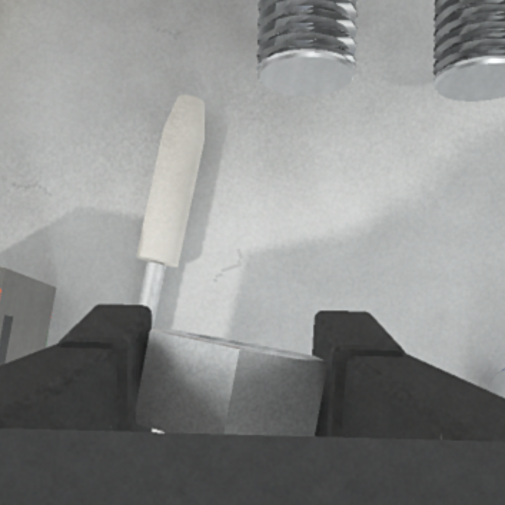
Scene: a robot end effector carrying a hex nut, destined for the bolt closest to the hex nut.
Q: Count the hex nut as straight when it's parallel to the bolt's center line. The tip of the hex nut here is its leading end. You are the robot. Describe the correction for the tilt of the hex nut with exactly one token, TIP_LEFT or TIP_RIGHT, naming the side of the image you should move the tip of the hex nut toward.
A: TIP_LEFT

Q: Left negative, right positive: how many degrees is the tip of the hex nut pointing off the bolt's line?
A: 9.1°

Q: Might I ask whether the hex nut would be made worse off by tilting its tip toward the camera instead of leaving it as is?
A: Yes

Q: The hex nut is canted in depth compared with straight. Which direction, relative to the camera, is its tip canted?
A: Toward the camera

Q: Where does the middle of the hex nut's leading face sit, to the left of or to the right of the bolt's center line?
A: left

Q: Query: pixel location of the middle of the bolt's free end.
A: [305, 77]

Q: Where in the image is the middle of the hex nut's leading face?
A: [239, 343]

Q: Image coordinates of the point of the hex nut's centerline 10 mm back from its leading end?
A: [227, 407]

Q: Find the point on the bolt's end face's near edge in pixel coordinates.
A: [308, 56]

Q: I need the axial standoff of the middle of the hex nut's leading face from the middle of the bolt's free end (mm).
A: 42

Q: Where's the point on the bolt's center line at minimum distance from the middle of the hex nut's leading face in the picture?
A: [299, 345]

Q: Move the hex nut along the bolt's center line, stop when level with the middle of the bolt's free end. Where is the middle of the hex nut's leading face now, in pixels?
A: [246, 73]
